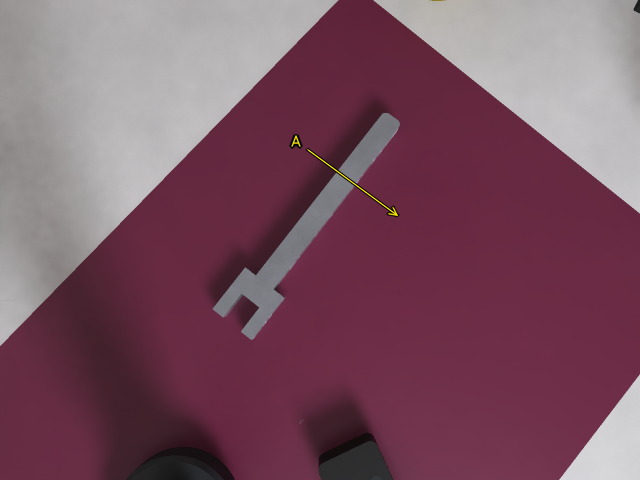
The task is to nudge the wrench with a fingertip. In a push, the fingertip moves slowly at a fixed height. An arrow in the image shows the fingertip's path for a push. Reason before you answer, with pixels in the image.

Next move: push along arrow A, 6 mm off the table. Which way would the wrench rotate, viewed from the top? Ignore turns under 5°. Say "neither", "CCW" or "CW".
Center of mass: (308, 227)
Path: (307, 149) to (397, 215)
Looking along the push, its line passes 51 mm left of the center of mass.
Pushing on the left turns it clockwise.
Answer: CW
